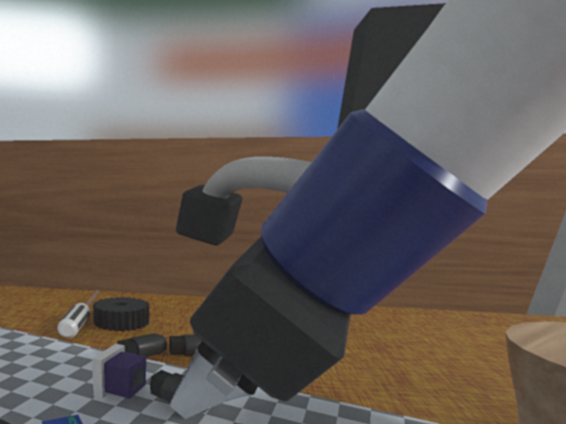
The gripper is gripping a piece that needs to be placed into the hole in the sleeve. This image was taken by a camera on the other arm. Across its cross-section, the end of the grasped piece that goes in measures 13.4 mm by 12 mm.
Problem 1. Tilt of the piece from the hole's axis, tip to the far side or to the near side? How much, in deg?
13 degrees to the far side

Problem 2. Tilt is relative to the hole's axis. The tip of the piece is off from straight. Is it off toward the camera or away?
away

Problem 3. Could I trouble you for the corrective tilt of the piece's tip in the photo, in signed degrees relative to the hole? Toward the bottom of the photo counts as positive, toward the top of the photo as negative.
+7°
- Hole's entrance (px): (138, 377)
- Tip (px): (156, 380)
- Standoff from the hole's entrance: 12.2 mm
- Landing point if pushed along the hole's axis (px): (139, 376)
